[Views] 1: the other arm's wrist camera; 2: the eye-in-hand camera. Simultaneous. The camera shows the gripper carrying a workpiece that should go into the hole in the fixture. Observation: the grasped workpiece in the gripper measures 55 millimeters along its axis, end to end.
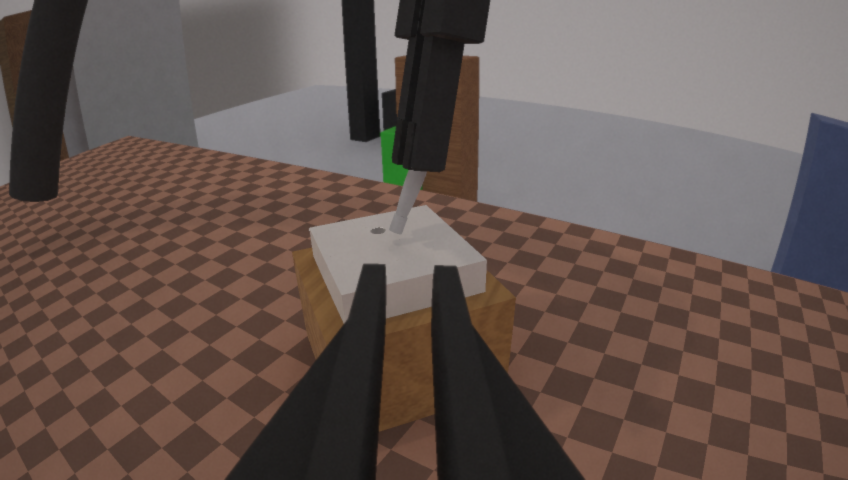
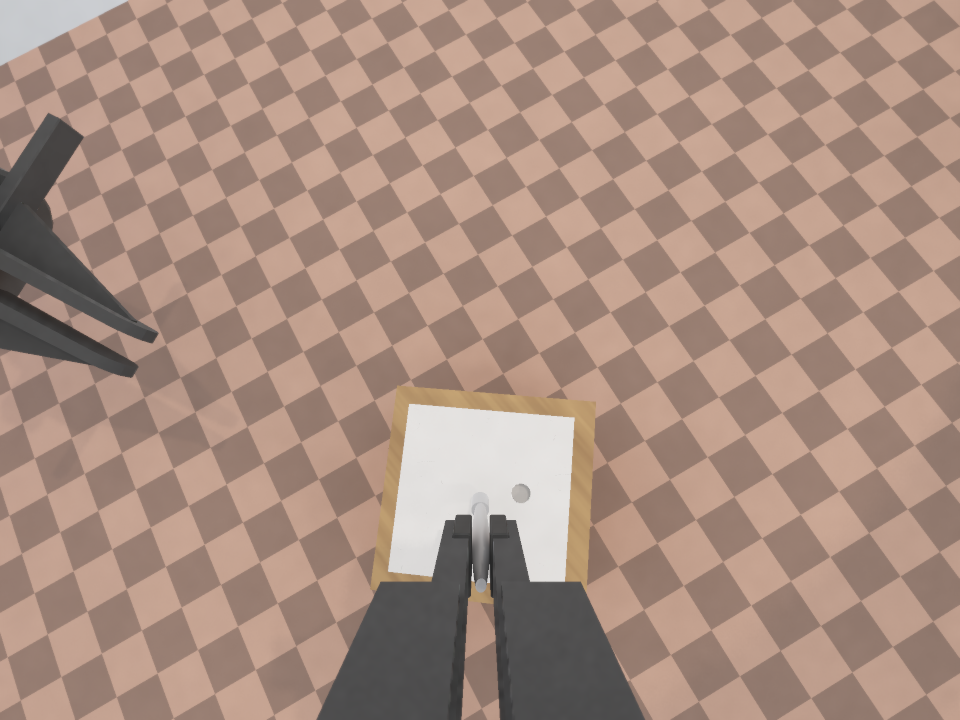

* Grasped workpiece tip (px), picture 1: [395, 231]
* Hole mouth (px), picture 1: [378, 230]
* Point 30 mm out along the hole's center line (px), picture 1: [374, 177]
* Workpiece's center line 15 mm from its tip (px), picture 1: [405, 203]
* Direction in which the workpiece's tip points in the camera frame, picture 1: [-0.35, 0.92, 0.16]
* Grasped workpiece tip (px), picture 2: [480, 499]
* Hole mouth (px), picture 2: [520, 493]
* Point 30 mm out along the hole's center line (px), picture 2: [520, 492]
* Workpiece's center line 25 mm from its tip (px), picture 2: [480, 532]
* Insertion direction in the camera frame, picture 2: [0.07, 0.23, 0.97]
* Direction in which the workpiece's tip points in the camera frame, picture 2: [-0.01, -0.24, 0.97]
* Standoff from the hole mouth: 5.7 mm
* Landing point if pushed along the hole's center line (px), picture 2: [481, 499]
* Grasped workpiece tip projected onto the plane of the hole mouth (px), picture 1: [395, 242]
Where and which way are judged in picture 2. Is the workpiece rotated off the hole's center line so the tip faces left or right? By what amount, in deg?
4° left
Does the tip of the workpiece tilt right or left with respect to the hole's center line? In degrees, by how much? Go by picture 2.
4° left
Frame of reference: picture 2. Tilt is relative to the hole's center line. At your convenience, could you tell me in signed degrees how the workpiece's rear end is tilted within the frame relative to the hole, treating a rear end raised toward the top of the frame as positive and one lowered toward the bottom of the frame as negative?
-27°
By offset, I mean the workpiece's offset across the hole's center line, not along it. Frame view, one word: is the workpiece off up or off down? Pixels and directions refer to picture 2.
down
